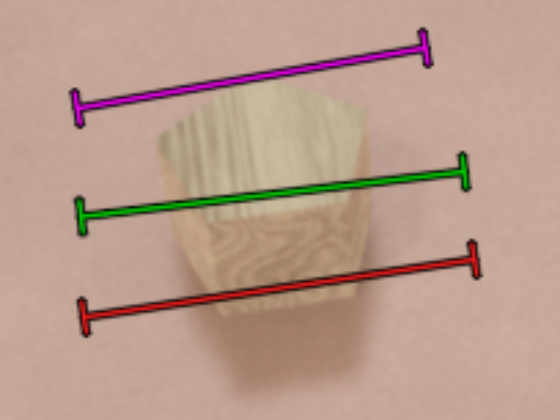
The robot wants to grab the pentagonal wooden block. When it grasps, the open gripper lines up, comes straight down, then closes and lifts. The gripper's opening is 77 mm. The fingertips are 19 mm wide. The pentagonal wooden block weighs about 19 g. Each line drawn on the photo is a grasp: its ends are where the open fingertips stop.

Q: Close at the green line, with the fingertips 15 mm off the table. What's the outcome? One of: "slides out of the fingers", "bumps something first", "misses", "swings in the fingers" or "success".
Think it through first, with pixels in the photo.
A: Open fingertips: [81, 216] and [464, 171]
Way in: clear.
The fingers overlap it by 12 mm from their tips.
Width at the pads: 41 mm
Once gripped, the pads press on it head-on.
Weight: about 19 g
Center of mass: [272, 195], 1 mm horizontally from the middle of where it's gripped
The pads can hold that.
Answer: success
